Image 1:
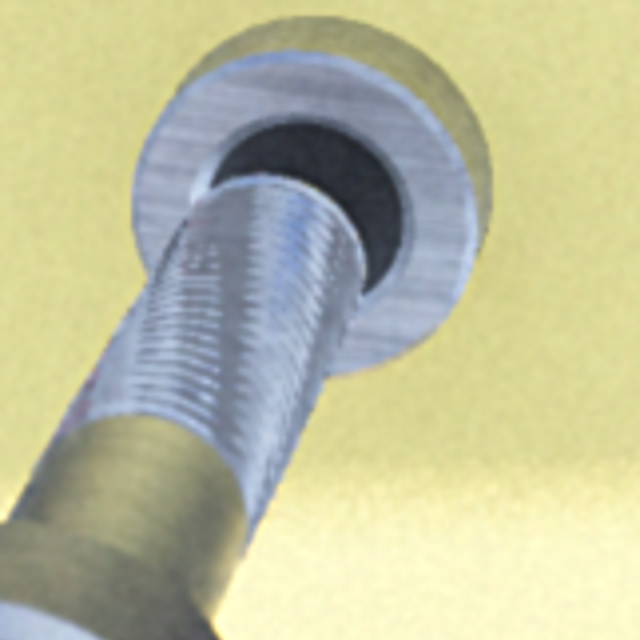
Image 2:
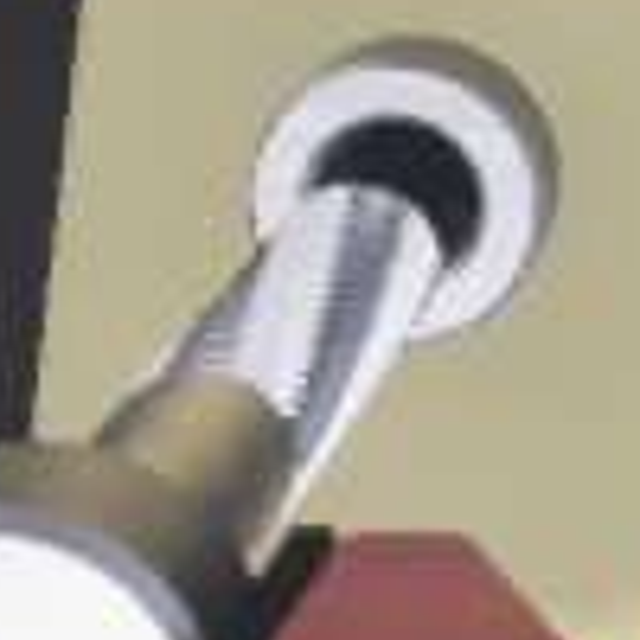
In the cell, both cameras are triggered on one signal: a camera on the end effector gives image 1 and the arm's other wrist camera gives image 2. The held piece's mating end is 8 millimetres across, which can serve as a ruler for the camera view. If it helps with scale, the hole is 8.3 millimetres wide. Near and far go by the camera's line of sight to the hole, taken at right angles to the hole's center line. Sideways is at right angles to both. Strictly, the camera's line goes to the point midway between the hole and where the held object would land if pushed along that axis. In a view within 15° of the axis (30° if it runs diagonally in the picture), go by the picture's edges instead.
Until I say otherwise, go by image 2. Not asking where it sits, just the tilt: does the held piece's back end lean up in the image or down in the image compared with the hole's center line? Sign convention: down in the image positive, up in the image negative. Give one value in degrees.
0

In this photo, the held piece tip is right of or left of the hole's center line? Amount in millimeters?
0.0 mm

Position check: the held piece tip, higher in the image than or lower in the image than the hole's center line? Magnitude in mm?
0.6 mm lower

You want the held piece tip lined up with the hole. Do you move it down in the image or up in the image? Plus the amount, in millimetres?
0.6 mm up
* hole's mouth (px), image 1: (302, 221)
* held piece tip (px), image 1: (270, 265)
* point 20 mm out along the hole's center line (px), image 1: (216, 386)
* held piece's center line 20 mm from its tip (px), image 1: (177, 442)
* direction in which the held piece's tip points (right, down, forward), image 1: [0.00, -0.36, 0.93]
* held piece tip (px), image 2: (359, 260)
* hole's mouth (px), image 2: (392, 205)
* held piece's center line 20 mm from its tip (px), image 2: (249, 399)
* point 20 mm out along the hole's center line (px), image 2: (293, 330)
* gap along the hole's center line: 7.5 mm
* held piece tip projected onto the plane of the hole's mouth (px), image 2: (393, 217)
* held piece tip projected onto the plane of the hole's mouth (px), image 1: (300, 207)
